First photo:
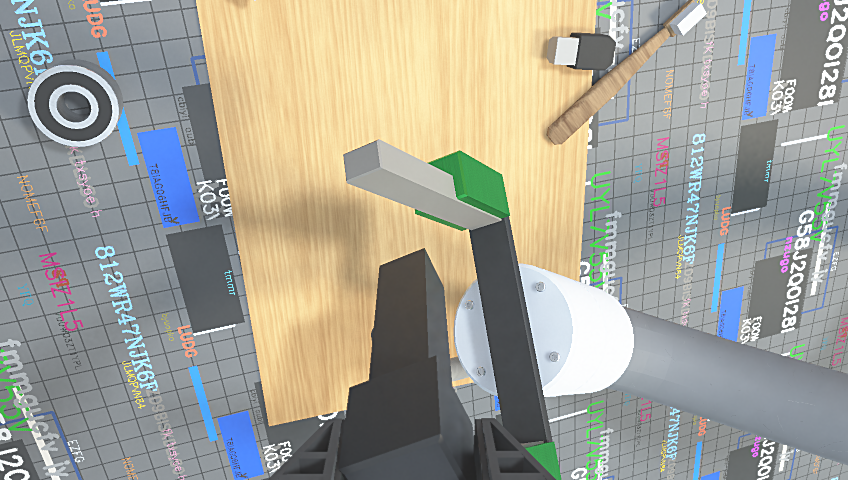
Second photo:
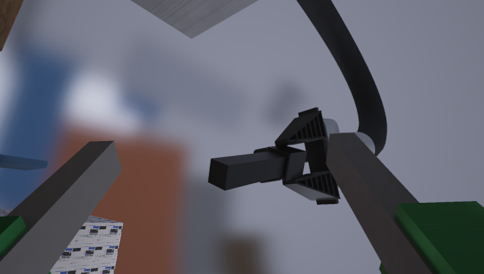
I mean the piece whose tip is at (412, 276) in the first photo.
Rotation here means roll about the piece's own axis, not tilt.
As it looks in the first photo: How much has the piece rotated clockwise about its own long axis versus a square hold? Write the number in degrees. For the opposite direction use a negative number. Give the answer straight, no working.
-24
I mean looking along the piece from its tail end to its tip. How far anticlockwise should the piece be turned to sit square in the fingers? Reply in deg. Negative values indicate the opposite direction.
-24
